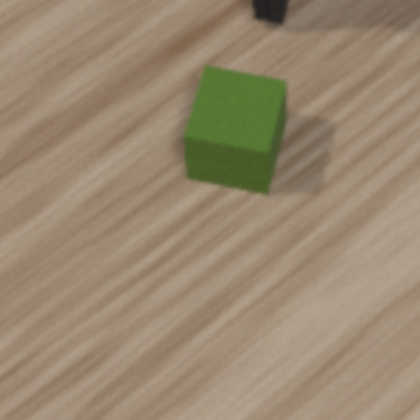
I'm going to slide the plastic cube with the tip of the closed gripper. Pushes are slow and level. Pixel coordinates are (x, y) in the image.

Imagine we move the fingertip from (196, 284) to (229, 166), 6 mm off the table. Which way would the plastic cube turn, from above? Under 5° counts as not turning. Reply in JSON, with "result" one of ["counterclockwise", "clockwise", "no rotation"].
{"result": "no rotation"}
